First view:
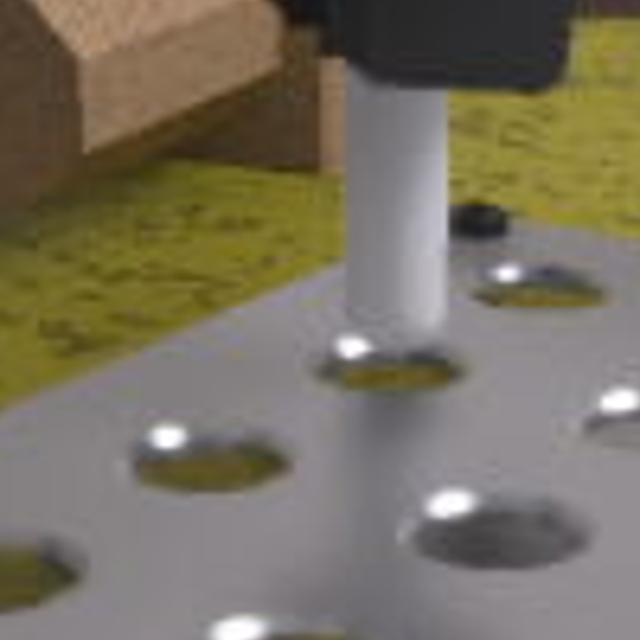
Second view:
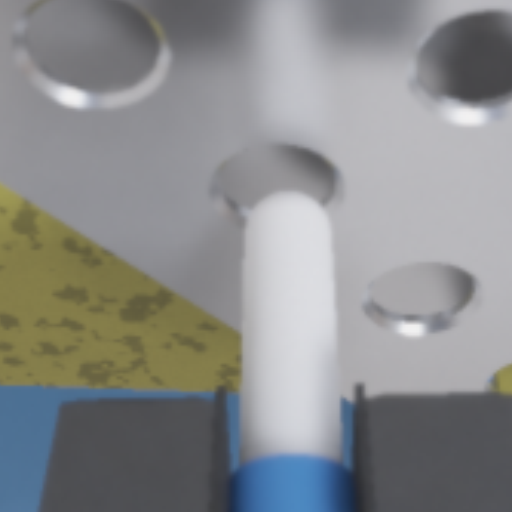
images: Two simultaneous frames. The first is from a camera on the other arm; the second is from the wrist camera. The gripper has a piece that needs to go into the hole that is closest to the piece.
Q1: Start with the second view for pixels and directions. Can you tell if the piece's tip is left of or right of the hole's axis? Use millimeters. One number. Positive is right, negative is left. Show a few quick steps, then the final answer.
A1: Tip at x=287, y=202, hole at x=277, y=191
Gap along the axis ≈ 1.5 mm
Pushed straight in, it lands at x=287, y=190
Its miss has a component of 9.9 px right
Scale that way ≈ 9.72 px/mm
Offset = 9.9 / 9.72 = 1.0 mm
Answer: 1.0
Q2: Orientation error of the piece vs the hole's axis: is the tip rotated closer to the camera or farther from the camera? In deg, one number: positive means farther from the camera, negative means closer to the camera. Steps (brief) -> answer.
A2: Tip at x=287, y=202
30 mm back along its center line: x=291, y=492
If it were straight, that would be at x=291, y=492
The difference has a component of 0.1 px farther from the camera
At about 5.87 px/mm, that's 0.1 / 5.87 = 0.0 mm
Its rear end leans asin(0.0 / 30) = 0° that way
Answer: 0
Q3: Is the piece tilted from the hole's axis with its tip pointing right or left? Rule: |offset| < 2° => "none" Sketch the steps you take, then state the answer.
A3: Tip at x=287, y=202
30 mm back along its center line: x=291, y=492
If it were straight, that would be at x=291, y=492
The difference has a component of 0.6 px right
At about 12.54 px/mm, that's 0.6 / 12.54 = 0.0 mm
Its rear end leans asin(0.0 / 30) = 0° that way
Answer: none
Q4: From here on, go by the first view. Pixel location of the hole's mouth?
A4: x=390, y=364
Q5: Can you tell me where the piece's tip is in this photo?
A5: x=394, y=351
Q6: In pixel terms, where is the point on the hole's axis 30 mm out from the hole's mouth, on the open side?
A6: x=391, y=12
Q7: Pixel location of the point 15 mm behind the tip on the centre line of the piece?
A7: x=395, y=177
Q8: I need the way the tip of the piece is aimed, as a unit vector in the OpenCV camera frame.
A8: [-0.03, 0.96, 0.28]
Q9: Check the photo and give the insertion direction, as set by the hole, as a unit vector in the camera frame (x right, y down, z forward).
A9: [-0.03, 0.96, 0.28]
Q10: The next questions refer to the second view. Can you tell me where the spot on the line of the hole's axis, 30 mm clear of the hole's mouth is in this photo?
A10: x=278, y=474
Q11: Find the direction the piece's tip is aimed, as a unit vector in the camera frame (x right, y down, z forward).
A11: [-0.02, -0.67, 0.74]
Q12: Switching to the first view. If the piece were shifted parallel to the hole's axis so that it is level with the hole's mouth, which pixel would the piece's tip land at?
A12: x=394, y=368
